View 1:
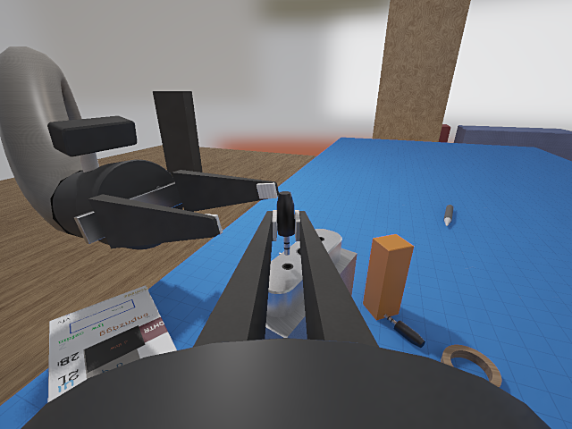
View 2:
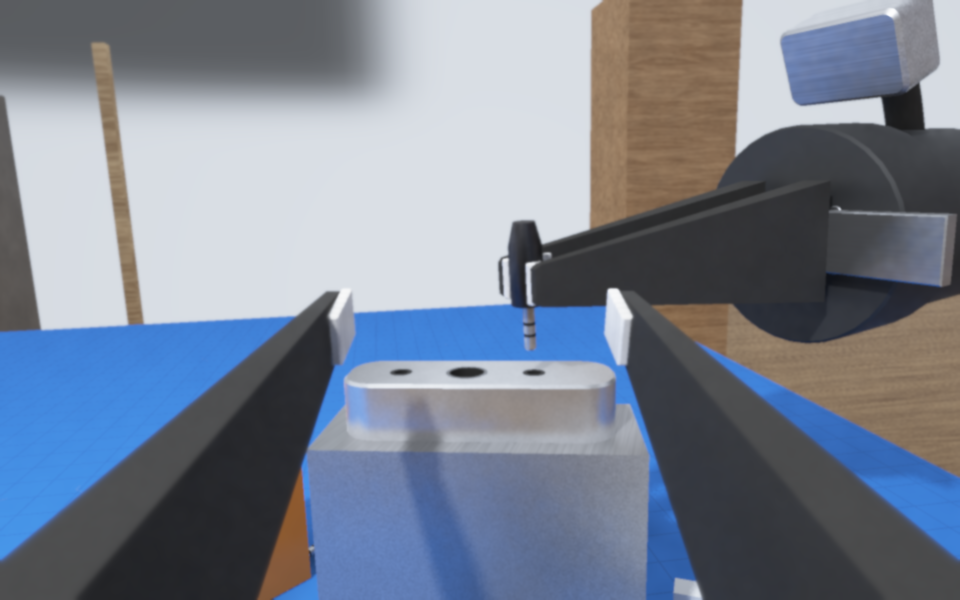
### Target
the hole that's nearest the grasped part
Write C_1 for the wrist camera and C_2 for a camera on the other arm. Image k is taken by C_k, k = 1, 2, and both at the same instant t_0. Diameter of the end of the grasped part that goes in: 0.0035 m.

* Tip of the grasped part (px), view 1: [287, 254]
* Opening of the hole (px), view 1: [287, 266]
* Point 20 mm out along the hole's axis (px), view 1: [287, 237]
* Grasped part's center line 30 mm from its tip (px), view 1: [285, 206]
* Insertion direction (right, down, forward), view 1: [0.00, 0.91, 0.41]
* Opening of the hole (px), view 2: [533, 372]
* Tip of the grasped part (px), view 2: [530, 349]
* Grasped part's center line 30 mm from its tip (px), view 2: [525, 249]
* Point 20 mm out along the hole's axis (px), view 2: [533, 307]
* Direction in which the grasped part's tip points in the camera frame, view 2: [0.07, 0.97, 0.25]
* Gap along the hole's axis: 7.5 mm
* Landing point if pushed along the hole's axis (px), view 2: [530, 373]
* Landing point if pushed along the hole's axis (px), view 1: [287, 265]
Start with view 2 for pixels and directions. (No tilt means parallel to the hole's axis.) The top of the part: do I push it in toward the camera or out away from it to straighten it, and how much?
Out away from the camera, 4 degrees
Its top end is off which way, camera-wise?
Toward the camera.
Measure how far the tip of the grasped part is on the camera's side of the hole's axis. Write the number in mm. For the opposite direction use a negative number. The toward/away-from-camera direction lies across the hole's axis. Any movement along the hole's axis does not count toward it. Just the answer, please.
1.0
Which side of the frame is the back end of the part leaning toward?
Left
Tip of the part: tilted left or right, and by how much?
Right by 2°
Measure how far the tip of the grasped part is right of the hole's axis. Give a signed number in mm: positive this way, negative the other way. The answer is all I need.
-0.9
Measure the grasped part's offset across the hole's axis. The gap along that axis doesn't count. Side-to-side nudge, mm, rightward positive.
0.9 mm
